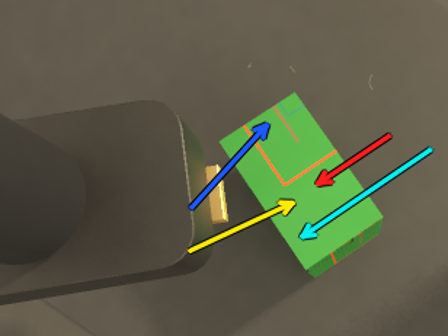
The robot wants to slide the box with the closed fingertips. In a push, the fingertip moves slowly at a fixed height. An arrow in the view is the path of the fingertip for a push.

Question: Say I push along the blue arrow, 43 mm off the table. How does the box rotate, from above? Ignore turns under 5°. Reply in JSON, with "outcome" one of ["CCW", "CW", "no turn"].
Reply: {"outcome": "CW"}
